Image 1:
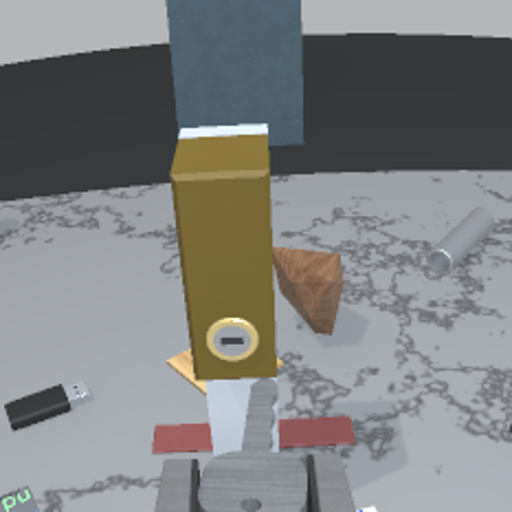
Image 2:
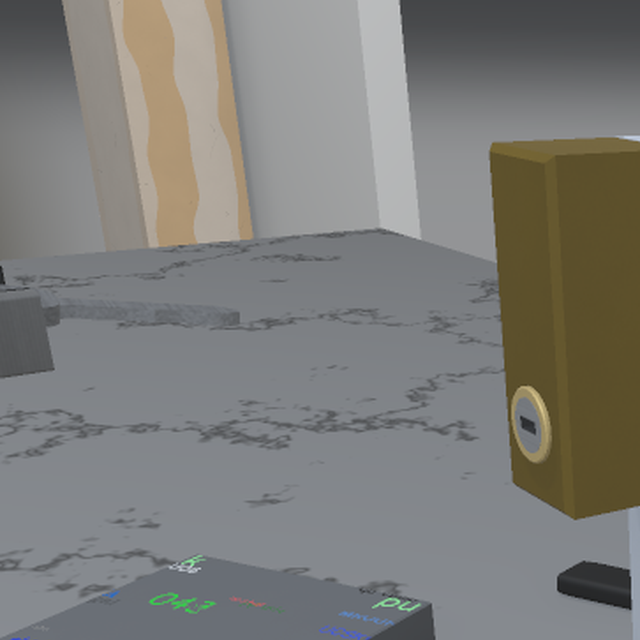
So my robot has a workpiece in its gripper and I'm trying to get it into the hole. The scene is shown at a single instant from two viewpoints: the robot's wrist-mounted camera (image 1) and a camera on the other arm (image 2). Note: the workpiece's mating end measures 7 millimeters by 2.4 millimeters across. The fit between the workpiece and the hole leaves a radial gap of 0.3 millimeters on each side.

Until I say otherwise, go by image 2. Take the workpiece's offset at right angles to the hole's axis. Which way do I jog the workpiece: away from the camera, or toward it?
away
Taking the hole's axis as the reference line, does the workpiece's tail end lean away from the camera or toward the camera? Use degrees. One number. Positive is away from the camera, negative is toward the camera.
2.1
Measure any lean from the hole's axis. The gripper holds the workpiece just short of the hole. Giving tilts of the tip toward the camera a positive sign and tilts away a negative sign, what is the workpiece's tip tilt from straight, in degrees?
+2.1°
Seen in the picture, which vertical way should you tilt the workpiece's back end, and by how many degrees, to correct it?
Down, 9.5°
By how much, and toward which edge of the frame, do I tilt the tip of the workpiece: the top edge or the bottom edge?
9.5° toward the top edge
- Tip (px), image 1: (266, 382)
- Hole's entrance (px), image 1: (232, 341)
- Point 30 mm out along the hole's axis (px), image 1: (230, 399)
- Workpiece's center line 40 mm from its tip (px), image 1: (253, 488)
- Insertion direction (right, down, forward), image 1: [-0.01, -0.67, 0.74]
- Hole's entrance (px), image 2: (528, 425)
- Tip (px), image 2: (238, 317)
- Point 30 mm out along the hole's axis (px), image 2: (402, 446)
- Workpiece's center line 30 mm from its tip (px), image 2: (58, 308)
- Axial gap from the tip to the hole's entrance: 64 mm
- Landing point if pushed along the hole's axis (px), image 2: (543, 284)
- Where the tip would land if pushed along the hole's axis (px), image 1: (263, 251)
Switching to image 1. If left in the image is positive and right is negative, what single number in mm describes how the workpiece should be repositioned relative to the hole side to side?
+10 mm
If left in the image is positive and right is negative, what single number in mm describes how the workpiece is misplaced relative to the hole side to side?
-10 mm
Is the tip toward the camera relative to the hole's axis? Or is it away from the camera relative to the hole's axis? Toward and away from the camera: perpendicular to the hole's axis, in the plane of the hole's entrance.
Toward
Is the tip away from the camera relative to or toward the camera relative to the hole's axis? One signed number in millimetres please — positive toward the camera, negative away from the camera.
35
